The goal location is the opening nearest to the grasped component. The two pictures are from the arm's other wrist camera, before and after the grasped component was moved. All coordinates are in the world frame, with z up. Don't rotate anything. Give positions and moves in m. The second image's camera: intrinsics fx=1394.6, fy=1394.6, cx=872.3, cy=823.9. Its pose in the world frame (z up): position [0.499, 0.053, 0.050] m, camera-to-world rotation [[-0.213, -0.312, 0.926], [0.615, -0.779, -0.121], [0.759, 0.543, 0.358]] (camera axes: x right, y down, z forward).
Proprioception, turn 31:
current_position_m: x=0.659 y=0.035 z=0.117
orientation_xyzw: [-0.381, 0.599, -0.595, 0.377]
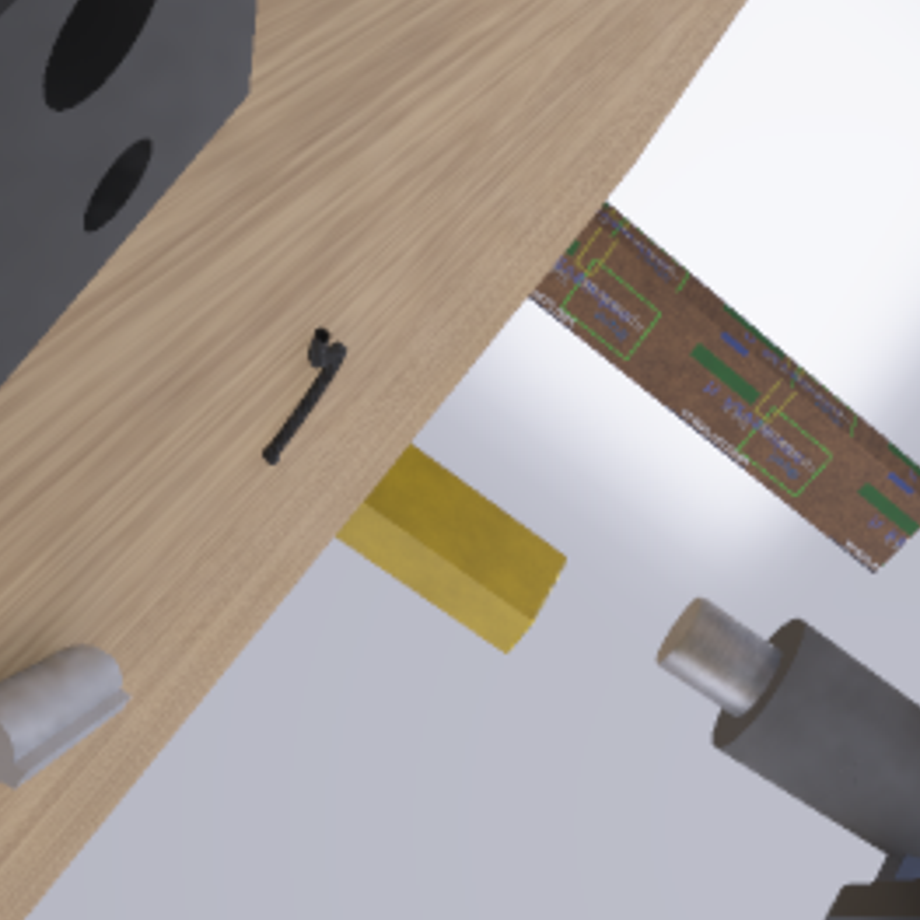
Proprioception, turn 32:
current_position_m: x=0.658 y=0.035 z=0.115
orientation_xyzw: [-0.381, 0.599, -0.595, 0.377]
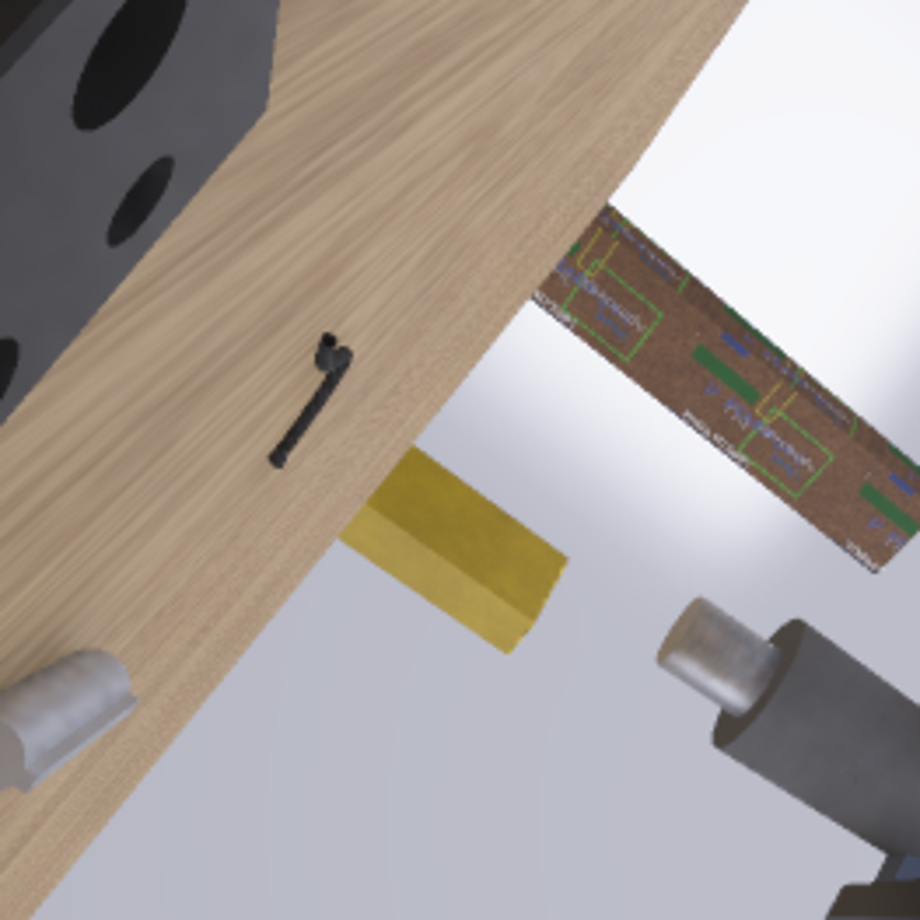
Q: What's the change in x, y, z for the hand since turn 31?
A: x=-0.001 y=0.000 z=-0.002
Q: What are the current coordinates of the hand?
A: x=0.658 y=0.035 z=0.115
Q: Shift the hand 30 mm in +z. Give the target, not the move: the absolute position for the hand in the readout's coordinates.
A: x=0.658 y=0.035 z=0.145
